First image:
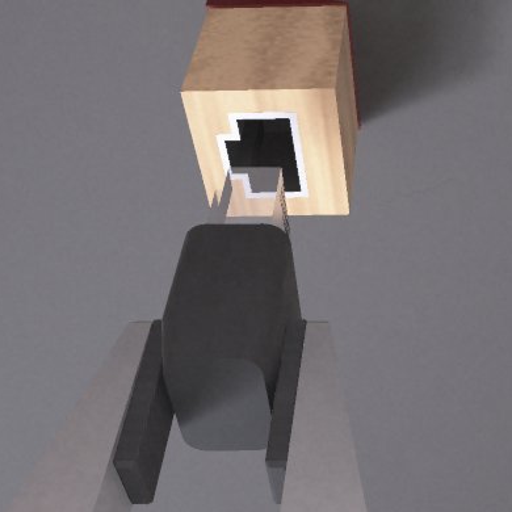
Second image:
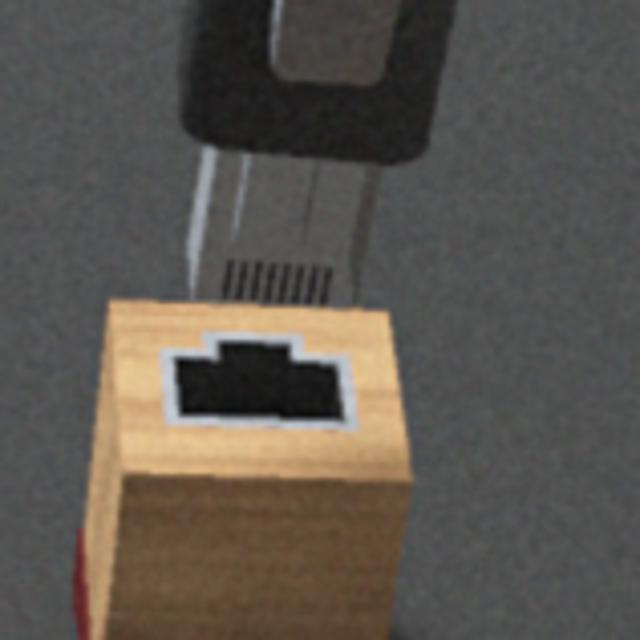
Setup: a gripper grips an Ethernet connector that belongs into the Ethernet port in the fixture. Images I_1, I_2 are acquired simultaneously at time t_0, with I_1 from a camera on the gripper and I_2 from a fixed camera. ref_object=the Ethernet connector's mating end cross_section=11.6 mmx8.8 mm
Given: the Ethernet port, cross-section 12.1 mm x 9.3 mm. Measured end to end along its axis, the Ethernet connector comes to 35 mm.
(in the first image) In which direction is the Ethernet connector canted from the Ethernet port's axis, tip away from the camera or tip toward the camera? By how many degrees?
Away, 2°
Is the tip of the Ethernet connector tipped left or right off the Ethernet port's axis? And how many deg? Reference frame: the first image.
0°
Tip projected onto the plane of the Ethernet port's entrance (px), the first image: (270, 157)
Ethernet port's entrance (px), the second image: (258, 389)
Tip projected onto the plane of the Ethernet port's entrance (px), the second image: (255, 390)
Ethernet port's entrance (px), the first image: (269, 156)
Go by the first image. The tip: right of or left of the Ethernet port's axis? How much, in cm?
Right, 0.01 cm
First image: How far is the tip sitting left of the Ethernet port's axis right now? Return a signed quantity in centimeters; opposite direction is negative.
-0.01
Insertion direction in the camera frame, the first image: [0.00, -0.74, 0.67]
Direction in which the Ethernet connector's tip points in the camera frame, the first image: [-0.02, -0.71, 0.70]
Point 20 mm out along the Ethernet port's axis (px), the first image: (250, 253)
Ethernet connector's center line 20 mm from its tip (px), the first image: (240, 308)
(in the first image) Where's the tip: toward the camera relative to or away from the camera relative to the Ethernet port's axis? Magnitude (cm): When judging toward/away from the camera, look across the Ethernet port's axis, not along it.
Away, 0.02 cm
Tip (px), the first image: (261, 203)
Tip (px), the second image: (270, 279)
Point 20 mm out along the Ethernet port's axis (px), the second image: (288, 167)
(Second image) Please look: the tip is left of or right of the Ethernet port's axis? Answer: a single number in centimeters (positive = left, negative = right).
0.02
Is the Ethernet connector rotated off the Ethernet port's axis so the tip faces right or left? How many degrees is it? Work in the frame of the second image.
Left, 2°
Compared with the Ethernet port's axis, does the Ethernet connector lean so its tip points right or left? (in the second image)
Left
